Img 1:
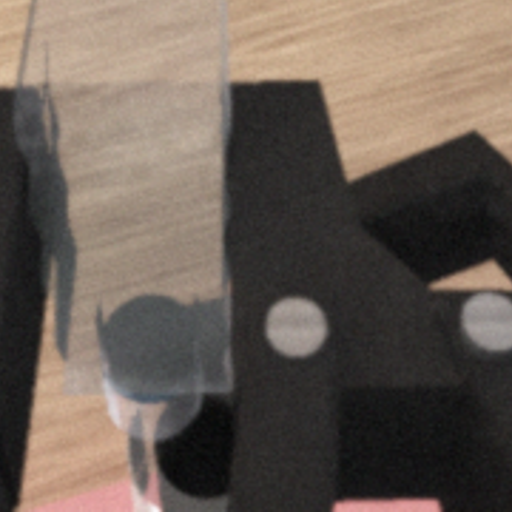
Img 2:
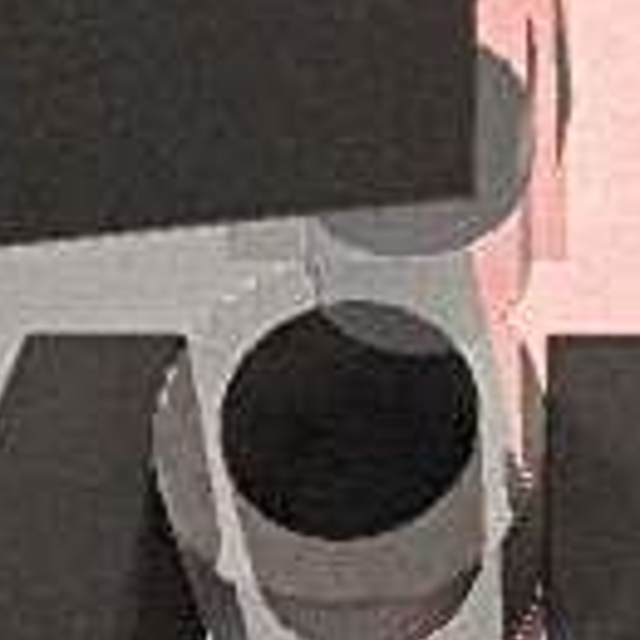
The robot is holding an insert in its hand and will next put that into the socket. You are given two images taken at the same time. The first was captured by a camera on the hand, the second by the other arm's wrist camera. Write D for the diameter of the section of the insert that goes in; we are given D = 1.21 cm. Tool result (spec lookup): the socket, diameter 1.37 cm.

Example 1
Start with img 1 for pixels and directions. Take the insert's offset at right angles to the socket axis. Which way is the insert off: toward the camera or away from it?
Away from the camera, 4.3 mm.

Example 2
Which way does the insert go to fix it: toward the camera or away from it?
Toward the camera, 4.3 mm.

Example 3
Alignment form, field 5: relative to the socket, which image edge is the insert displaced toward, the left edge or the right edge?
Left edge
